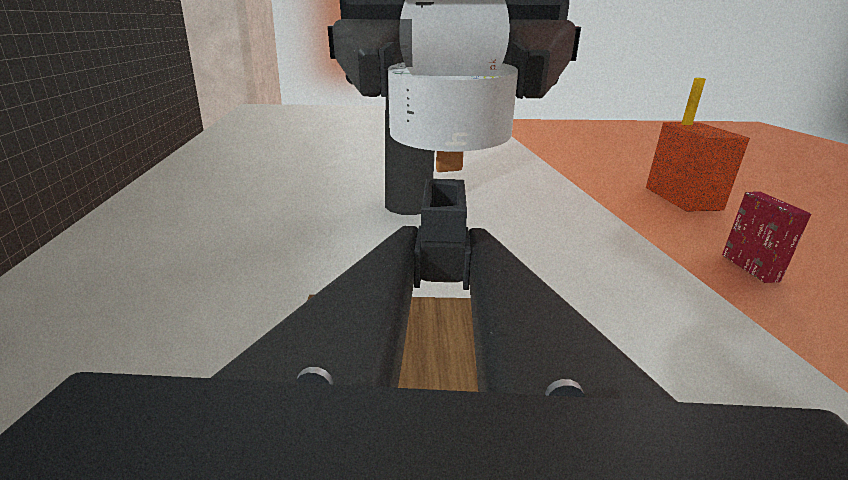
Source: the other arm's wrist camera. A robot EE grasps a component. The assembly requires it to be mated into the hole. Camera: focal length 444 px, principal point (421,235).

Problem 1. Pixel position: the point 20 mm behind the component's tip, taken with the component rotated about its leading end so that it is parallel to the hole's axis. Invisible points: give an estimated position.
(452,90)
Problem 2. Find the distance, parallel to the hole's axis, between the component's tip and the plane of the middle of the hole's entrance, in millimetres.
8 mm
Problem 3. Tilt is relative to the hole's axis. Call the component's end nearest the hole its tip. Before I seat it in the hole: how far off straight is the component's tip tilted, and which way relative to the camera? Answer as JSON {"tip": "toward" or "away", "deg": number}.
{"tip": "away", "deg": 3.2}
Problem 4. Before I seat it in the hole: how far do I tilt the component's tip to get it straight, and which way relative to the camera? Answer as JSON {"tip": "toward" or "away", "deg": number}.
{"tip": "toward", "deg": 3.2}
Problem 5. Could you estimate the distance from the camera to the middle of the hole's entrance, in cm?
13.2 cm
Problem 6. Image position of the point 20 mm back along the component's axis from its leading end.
(451,91)
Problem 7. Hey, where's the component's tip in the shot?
(449,160)
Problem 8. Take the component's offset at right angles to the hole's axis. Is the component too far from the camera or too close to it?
Too far from the camera, by 5 mm.
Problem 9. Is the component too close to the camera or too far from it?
Too far
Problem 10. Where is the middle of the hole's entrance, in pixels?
(444,192)
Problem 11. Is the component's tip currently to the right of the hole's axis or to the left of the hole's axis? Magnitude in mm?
1 mm right
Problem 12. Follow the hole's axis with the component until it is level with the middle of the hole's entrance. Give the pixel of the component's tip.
(448,186)
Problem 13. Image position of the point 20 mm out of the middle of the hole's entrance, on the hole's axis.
(447,124)
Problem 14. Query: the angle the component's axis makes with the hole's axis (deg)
3.3
